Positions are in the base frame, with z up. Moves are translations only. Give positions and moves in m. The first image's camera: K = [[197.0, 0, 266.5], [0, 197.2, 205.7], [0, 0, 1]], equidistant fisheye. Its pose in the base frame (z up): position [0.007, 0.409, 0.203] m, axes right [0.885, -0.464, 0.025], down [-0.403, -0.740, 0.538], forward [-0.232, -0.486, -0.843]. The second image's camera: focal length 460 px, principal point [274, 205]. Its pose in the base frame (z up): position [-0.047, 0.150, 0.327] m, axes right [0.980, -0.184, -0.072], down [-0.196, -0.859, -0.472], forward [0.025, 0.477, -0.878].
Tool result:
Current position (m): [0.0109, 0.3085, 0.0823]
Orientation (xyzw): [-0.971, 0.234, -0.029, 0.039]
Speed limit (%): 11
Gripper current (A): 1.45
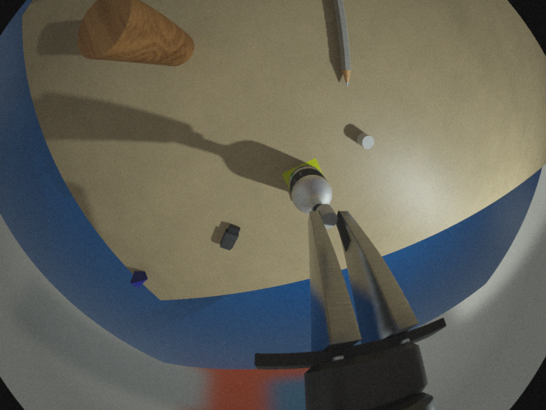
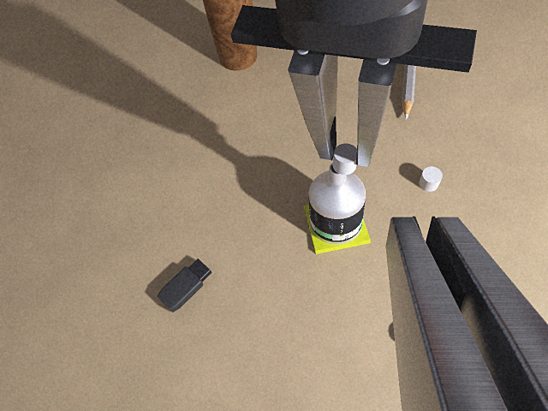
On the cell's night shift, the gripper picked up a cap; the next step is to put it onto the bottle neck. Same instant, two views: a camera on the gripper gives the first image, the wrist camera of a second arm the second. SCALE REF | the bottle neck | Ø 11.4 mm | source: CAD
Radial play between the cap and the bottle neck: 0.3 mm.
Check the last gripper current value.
1.45 A

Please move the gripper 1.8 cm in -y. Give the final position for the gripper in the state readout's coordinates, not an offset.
[0.0109, 0.2905, 0.0823]

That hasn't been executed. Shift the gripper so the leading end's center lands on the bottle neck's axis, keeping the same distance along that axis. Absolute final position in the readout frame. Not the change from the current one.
[0.0072, 0.3105, 0.0821]
